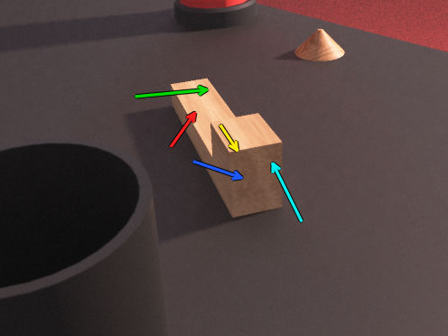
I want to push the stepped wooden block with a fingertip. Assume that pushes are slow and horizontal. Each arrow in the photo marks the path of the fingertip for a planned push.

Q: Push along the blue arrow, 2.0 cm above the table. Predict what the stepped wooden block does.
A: It slides, and turns counterclockwise by about 10° (seen from above).
